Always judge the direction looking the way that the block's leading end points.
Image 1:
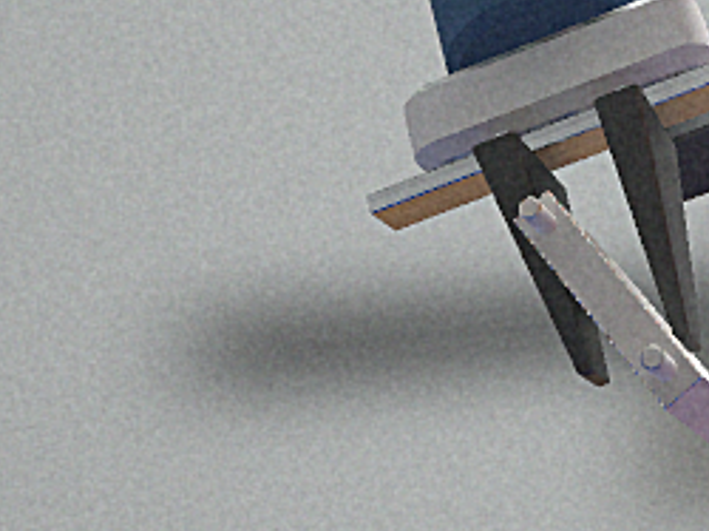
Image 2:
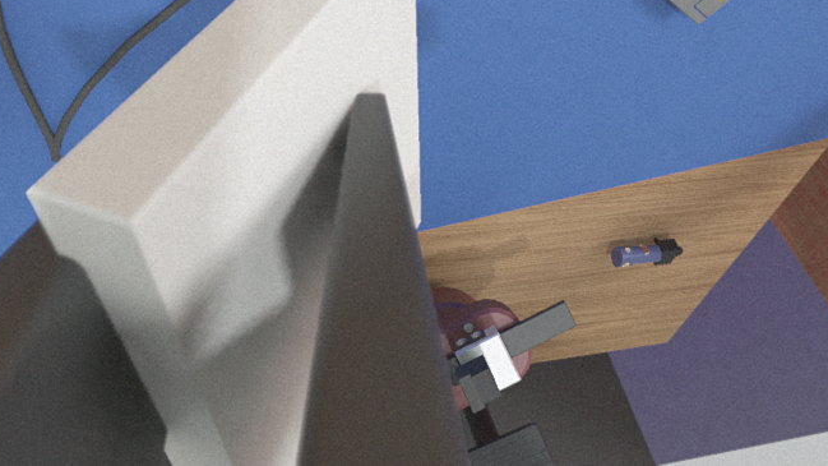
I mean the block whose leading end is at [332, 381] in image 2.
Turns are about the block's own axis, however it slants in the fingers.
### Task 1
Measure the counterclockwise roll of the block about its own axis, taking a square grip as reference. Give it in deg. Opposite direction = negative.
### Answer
-22
